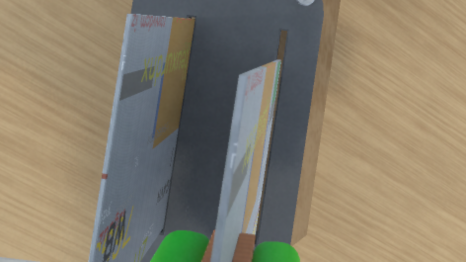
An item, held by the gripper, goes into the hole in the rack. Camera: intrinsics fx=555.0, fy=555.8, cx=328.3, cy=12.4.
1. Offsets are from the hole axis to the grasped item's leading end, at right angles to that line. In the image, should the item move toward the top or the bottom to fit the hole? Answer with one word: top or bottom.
top
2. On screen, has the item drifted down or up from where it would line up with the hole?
Down
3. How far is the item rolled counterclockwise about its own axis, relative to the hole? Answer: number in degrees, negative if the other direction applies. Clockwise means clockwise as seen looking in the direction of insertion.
0.0
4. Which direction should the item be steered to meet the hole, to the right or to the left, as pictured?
It should be steered to the right.
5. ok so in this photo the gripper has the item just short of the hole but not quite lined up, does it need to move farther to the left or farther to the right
farther to the right
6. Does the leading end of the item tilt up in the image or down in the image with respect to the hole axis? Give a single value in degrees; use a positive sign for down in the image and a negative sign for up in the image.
+2.3
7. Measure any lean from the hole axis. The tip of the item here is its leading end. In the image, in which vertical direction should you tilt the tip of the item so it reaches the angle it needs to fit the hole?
Up
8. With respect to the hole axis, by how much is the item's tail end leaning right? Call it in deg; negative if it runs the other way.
-0.4
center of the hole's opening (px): [268, 136]
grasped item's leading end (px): [263, 166]
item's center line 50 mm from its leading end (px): [241, 231]
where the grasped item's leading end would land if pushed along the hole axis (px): [264, 164]
